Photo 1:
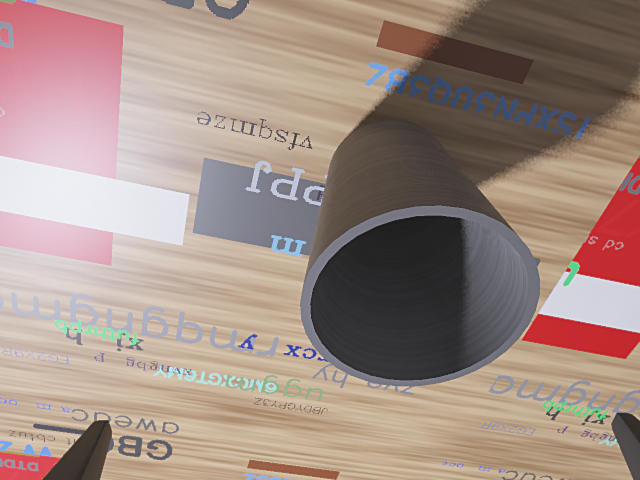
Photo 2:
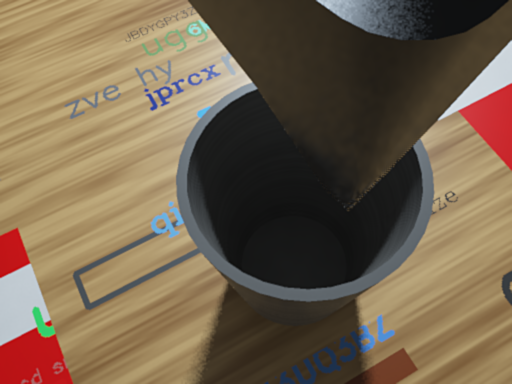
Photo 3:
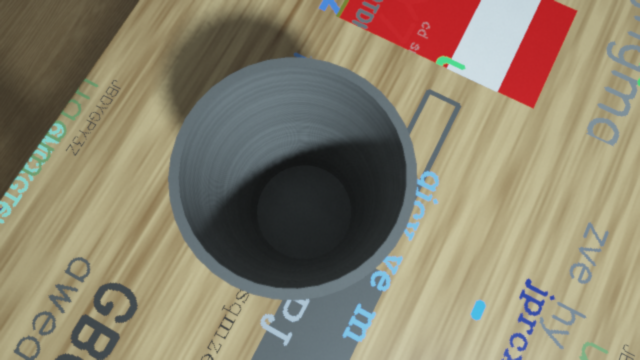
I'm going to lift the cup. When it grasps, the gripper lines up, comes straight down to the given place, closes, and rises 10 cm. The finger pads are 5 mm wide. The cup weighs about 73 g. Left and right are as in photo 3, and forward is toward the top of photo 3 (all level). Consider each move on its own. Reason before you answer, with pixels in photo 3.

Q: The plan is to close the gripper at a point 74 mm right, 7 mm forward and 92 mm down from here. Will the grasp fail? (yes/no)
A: Open fingertips: [365, 359] and [421, 84]
Their height above the table: 74 mm
Way in: clear.
The fingers overlap it by 22 mm from their tips.
They meet a corner or a slope.
That's too steep for friction to hold.
Answer: yes

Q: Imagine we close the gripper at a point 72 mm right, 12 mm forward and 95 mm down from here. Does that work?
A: Open fingertips: [360, 344] and [415, 78]
Their height above the table: 71 mm
Way in: clear.
The fingers overlap it by 25 mm from their tips.
They meet a corner or a slope.
That's too steep for friction to hold.
Answer: No

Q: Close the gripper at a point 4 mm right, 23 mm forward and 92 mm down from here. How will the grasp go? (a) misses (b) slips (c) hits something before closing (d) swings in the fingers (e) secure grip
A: Open fingertips: [171, 312] and [250, 49]
Their height above the table: 74 mm
Way in: clear.
The fingers overlap it by 22 mm from their tips.
They meet a corner or a slope.
That's too steep for friction to hold.
Answer: b
